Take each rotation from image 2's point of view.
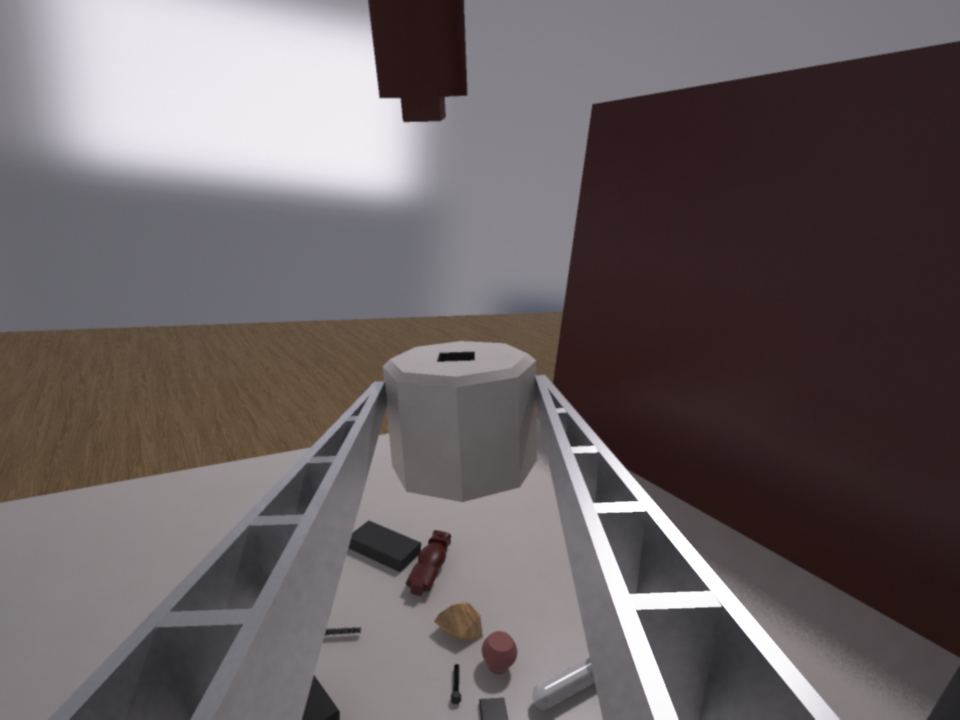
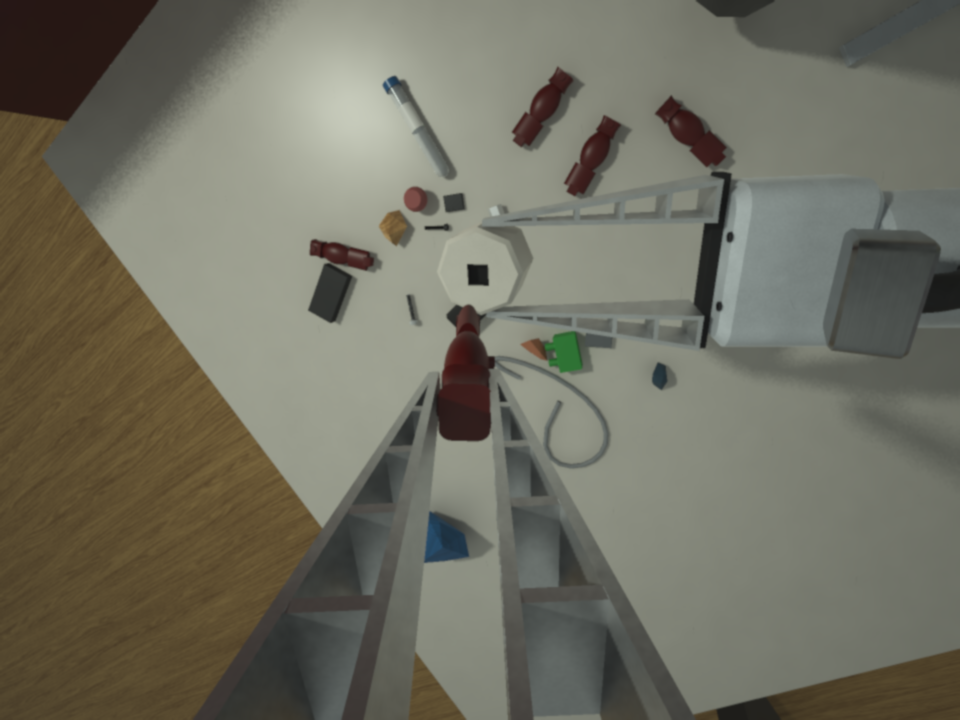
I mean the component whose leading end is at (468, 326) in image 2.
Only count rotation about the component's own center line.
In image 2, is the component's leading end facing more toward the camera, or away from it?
Away

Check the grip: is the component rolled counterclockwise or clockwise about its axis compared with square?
Clockwise
